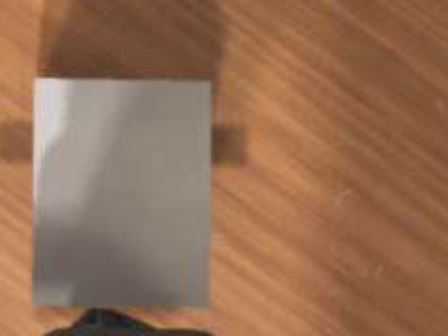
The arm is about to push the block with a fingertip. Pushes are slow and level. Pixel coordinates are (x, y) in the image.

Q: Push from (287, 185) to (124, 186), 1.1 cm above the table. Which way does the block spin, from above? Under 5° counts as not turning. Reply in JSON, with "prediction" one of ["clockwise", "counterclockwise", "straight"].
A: {"prediction": "straight"}
